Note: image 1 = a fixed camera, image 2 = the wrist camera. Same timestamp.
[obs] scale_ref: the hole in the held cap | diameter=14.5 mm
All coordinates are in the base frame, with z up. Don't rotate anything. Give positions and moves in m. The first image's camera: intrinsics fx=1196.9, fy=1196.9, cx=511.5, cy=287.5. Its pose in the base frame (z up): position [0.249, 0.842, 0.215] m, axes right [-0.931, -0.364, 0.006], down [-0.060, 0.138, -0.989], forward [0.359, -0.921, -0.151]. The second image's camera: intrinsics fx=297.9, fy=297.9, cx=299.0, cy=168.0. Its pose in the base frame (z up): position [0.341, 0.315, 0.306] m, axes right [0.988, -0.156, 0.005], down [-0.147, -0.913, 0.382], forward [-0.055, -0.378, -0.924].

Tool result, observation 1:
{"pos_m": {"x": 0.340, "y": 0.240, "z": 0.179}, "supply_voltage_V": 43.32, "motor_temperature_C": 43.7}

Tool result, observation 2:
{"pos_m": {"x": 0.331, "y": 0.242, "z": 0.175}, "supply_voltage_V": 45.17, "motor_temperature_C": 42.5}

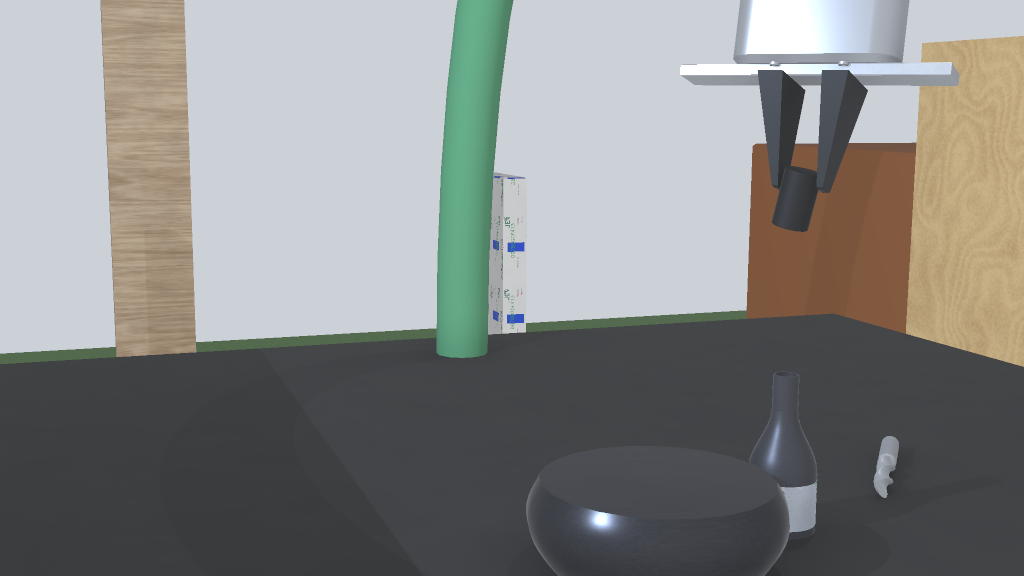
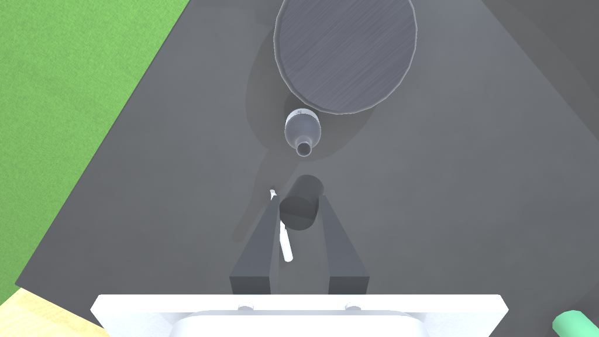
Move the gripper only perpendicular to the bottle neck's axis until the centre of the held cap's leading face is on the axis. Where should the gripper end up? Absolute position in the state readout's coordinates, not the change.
{"x": 0.330, "y": 0.240, "z": 0.175}

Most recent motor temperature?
42.5 C

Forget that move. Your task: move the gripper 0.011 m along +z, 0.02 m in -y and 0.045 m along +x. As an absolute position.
{"x": 0.376, "y": 0.222, "z": 0.186}

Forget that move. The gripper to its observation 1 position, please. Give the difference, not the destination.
{"x": 0.009, "y": -0.002, "z": 0.004}
